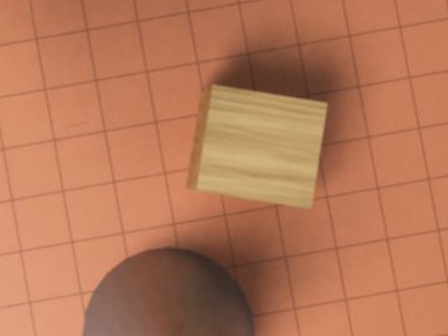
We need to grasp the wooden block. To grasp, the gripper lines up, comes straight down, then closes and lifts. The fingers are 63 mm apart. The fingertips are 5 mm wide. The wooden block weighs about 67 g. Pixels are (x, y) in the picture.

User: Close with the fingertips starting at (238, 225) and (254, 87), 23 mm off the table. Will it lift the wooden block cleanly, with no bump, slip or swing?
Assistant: Yes.
